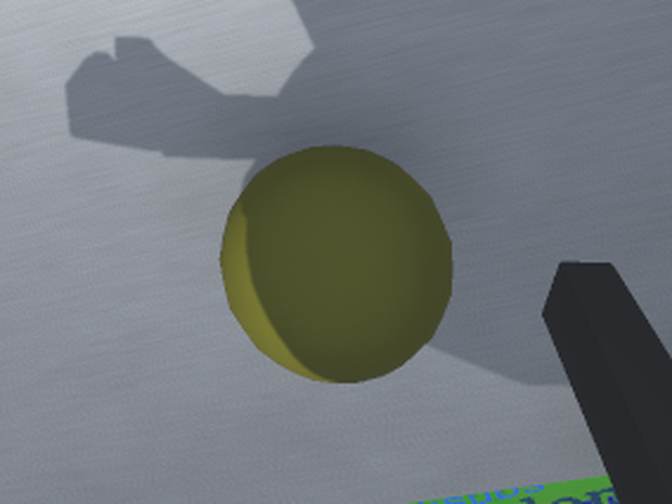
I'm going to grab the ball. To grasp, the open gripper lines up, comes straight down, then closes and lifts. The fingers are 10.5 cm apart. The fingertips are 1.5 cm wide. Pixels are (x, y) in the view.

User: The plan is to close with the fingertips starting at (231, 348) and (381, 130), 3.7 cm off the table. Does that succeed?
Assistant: Yes.
